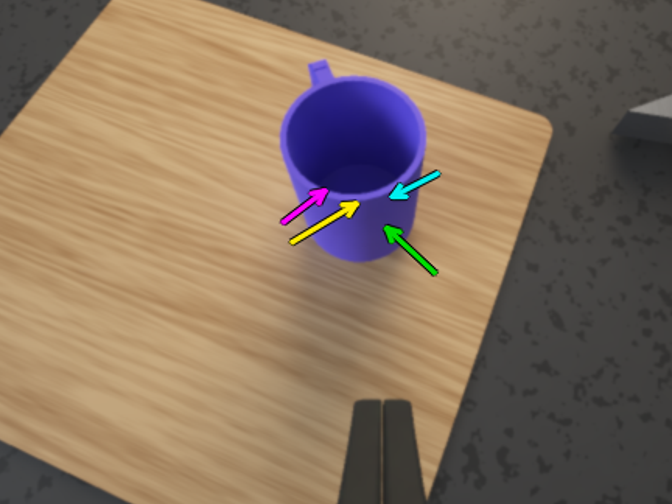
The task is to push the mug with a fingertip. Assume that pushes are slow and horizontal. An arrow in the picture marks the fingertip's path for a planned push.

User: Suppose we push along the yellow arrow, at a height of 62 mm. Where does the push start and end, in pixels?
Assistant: From (292, 242) to (356, 203)

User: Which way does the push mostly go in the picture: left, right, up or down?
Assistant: right

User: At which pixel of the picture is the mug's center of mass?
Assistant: (354, 175)

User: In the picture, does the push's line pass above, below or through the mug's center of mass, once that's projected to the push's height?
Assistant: Below it

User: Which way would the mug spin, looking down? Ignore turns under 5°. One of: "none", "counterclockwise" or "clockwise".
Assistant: counterclockwise
